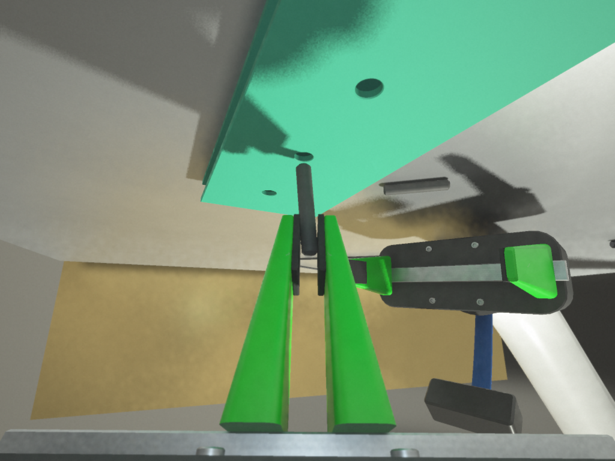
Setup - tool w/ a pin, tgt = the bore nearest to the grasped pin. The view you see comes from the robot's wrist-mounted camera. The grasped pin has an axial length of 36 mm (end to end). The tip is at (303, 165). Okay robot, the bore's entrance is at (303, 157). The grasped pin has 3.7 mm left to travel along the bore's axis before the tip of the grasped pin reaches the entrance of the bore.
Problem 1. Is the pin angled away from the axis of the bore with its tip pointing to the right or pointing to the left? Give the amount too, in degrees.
Left, 4.6°
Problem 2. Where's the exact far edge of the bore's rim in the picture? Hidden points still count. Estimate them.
(303, 161)
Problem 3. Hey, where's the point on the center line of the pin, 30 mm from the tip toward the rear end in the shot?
(308, 238)
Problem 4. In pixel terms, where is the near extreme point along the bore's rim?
(303, 152)
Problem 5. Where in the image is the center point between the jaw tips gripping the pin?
(308, 228)
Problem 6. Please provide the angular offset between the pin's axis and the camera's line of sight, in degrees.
62.8°
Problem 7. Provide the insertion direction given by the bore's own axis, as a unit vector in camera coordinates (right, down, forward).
[0.01, -0.97, 0.26]
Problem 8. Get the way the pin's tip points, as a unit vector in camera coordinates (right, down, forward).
[-0.07, -0.96, 0.26]
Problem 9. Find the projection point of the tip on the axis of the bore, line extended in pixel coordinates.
(303, 165)
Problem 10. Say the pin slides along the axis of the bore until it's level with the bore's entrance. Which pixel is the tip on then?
(303, 156)
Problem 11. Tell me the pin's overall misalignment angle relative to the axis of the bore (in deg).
4.6°
